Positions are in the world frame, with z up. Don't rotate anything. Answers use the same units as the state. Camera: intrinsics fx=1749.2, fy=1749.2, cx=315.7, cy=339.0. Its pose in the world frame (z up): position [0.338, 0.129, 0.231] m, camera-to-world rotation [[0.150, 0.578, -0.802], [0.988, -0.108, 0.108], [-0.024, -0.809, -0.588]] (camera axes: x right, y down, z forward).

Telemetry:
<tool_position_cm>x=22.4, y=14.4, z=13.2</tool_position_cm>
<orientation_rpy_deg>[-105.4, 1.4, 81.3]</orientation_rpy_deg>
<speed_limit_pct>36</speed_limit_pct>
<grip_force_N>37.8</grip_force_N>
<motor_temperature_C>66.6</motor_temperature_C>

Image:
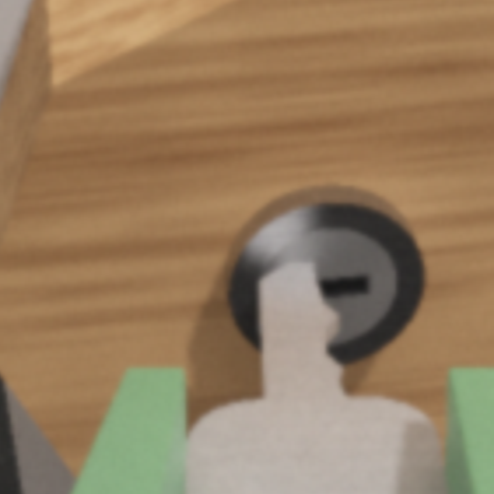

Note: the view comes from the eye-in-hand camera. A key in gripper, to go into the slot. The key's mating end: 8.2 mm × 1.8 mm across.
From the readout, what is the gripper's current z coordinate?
13.2 cm
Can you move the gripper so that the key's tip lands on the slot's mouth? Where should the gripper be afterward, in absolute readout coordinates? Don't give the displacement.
x=22.4, y=14.7, z=12.9
